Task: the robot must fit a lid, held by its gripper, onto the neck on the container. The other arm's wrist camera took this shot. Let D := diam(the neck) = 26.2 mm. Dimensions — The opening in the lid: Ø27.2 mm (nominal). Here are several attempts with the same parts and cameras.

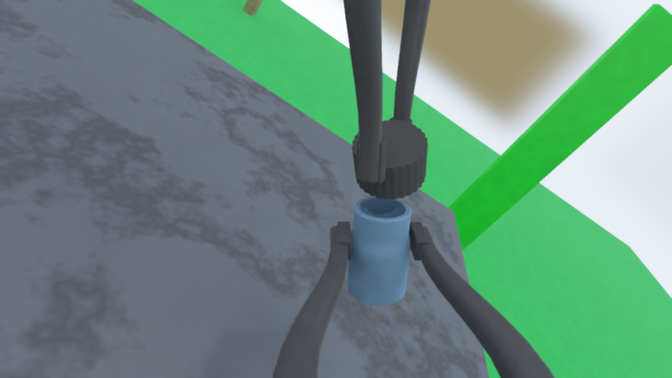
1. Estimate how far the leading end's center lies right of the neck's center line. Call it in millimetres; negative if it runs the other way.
2.4

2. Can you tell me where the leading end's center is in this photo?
[390, 173]

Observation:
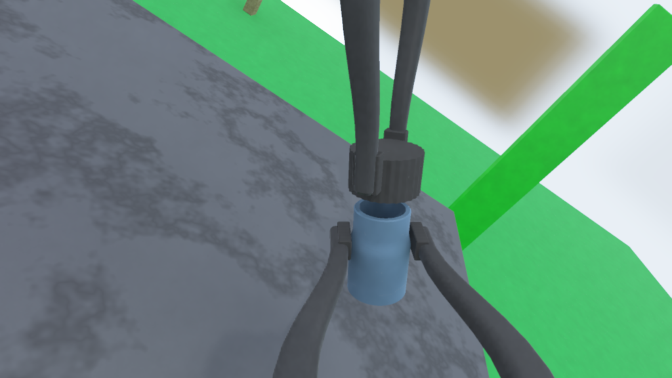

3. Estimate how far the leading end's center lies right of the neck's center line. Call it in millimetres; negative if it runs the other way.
0.0

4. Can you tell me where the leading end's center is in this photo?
[383, 188]

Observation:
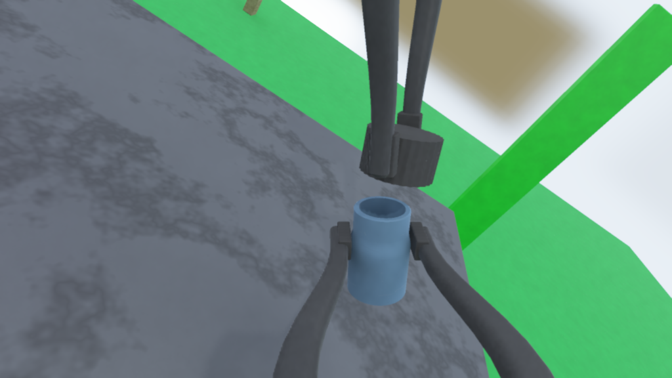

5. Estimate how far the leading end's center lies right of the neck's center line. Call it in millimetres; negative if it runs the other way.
4.6

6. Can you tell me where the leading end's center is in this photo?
[395, 173]

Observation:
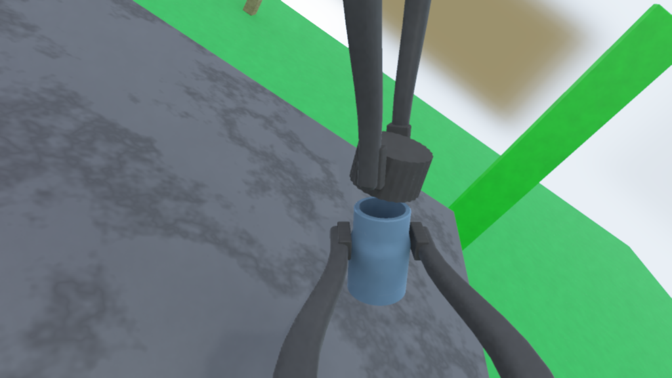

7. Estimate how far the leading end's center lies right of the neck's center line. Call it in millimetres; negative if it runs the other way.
0.1

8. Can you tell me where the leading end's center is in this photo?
[384, 183]

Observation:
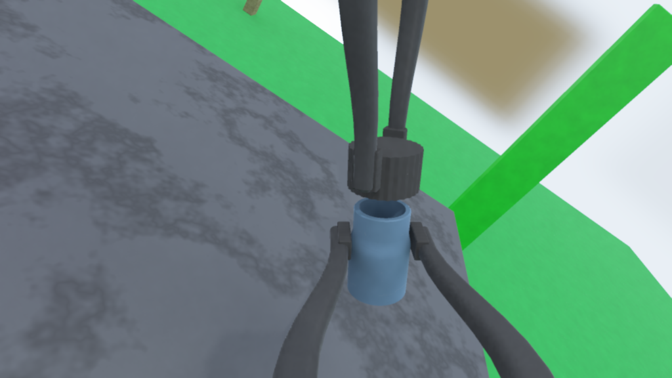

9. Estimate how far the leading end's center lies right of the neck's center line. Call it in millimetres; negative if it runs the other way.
-0.4

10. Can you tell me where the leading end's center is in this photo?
[383, 186]
